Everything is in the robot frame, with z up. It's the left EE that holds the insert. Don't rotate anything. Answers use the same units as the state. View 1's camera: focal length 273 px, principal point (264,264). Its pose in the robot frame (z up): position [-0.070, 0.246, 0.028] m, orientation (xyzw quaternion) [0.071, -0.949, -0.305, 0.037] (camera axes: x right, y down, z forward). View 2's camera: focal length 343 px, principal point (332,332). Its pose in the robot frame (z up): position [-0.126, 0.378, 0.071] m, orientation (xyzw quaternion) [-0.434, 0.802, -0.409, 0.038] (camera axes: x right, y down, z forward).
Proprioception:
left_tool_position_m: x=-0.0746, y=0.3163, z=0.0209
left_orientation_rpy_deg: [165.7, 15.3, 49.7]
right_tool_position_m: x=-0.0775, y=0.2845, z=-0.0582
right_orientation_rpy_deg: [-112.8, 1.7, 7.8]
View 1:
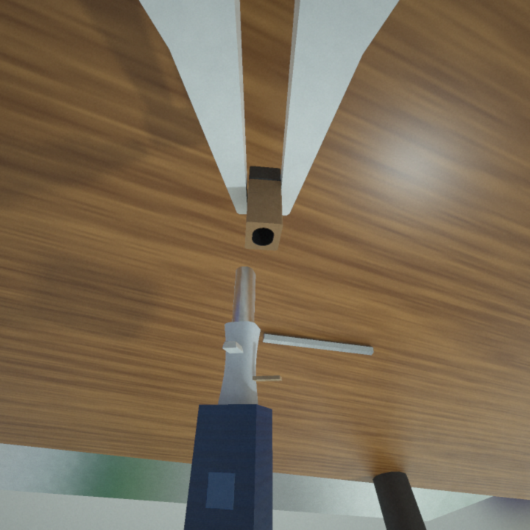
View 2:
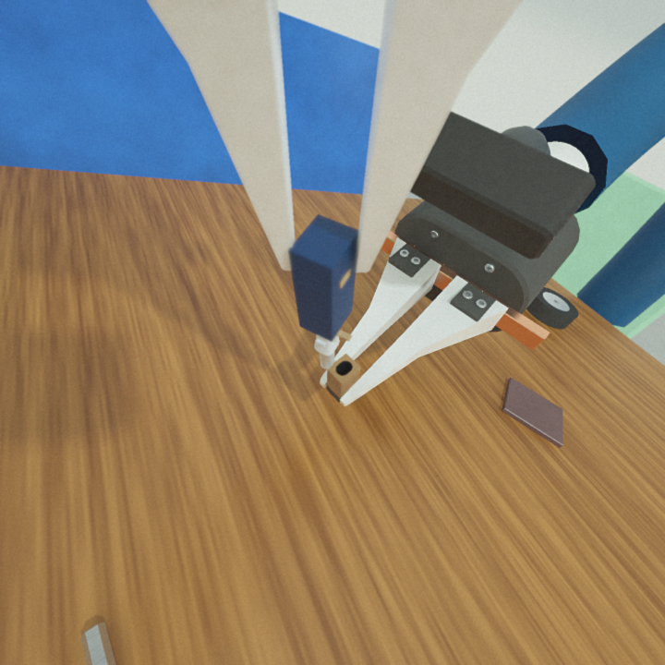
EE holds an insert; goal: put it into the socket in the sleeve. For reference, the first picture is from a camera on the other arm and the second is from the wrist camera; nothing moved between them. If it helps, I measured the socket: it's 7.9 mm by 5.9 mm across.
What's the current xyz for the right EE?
x=-0.0775, y=0.2845, z=-0.0582

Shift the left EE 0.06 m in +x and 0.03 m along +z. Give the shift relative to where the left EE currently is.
x=0.0600, y=0.0000, z=0.0300

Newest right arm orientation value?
[-112.8, 1.7, 7.8]

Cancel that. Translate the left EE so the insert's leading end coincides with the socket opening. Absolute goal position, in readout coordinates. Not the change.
x=-0.0782, y=0.3072, z=0.0157
